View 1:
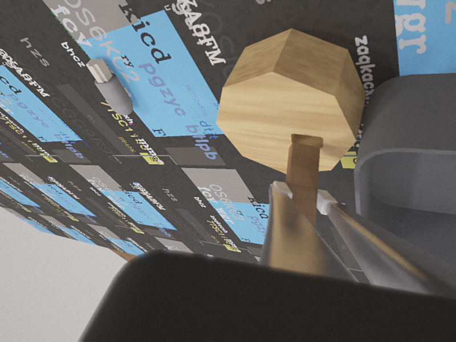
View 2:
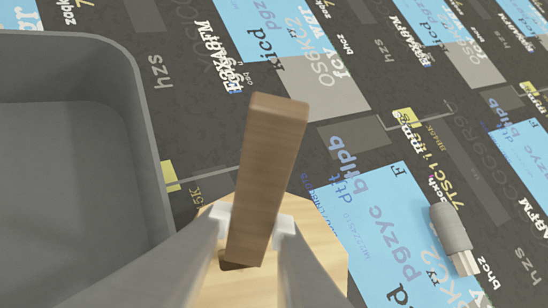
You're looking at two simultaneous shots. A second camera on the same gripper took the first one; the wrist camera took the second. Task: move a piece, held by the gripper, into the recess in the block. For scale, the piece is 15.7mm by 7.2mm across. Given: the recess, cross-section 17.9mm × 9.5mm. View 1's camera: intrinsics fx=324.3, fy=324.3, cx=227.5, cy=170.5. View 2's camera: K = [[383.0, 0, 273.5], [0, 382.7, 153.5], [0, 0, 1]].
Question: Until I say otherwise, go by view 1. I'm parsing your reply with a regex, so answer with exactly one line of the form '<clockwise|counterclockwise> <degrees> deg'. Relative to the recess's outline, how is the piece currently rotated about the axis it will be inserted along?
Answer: clockwise 24 deg
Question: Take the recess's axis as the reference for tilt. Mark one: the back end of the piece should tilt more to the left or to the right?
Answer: left
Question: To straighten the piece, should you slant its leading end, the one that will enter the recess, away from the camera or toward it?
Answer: away
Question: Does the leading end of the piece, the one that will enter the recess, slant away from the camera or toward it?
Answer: toward
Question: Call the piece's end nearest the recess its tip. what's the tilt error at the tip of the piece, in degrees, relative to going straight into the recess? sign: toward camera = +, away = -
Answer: +12°
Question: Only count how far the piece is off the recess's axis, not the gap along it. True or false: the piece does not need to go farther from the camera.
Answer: False
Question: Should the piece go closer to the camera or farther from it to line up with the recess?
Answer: Farther
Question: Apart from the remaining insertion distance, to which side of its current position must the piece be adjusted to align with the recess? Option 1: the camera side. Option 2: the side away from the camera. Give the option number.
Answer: 2
